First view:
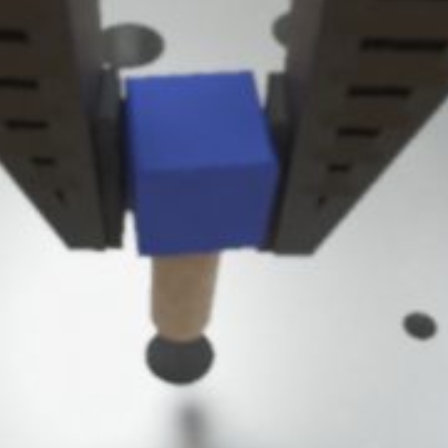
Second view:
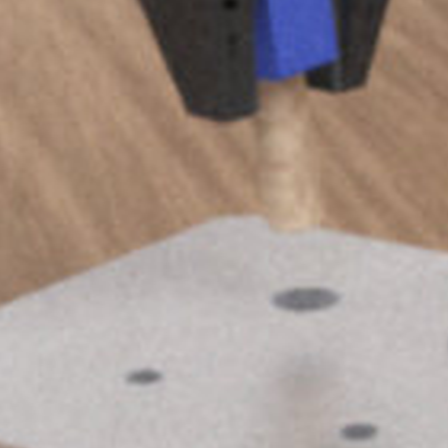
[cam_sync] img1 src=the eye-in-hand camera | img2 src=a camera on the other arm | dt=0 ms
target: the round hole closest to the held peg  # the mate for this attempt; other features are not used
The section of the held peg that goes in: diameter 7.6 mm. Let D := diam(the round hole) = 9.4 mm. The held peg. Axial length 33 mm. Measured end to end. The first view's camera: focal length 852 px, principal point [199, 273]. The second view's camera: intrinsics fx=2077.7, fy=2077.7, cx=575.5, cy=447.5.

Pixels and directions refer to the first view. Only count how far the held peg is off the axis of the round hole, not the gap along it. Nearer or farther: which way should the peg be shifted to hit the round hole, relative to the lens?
Farther

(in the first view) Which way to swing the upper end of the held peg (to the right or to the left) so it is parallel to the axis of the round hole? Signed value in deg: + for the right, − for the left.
-3

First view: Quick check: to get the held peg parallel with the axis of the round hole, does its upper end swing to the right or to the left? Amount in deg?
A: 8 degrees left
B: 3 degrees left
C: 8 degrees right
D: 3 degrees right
B

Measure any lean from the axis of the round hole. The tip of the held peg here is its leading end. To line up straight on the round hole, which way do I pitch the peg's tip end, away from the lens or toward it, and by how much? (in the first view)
Toward the lens, 5°
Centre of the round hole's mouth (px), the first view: [179, 354]
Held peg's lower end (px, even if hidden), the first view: [180, 315]
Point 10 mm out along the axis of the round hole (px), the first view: [179, 308]
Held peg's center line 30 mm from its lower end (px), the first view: [196, 142]
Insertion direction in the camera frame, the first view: [-0.02, 0.62, 0.79]
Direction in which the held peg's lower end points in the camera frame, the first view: [-0.07, 0.55, 0.83]
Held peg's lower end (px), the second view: [296, 225]
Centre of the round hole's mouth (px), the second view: [306, 299]
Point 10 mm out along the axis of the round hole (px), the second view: [302, 227]
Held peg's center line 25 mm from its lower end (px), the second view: [268, 35]
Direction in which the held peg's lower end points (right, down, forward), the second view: [0.09, 0.92, 0.39]
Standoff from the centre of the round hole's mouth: 10.1 mm
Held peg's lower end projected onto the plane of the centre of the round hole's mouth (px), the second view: [300, 297]
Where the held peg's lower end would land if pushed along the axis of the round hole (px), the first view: [179, 361]
